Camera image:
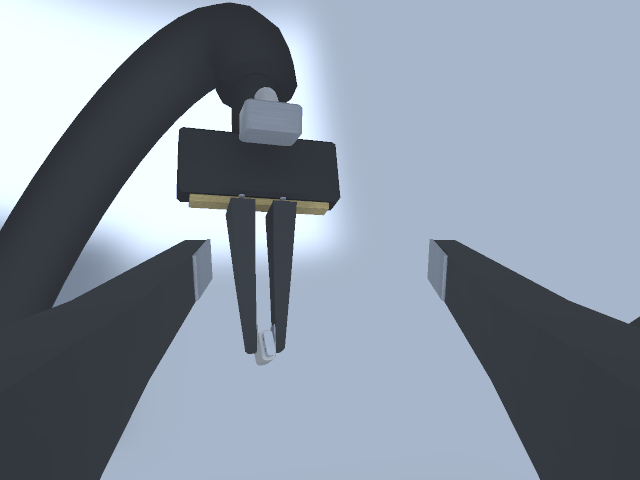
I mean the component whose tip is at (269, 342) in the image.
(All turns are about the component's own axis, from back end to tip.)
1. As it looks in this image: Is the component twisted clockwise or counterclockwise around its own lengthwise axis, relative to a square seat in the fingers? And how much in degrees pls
counterclockwise, 9°
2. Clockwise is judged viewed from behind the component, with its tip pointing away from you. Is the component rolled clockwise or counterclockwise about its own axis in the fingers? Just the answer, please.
clockwise
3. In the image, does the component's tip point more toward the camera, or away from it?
toward
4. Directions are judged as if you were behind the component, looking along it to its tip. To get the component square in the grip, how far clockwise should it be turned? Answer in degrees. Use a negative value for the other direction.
-9
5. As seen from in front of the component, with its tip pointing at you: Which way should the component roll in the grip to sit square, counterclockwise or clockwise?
clockwise
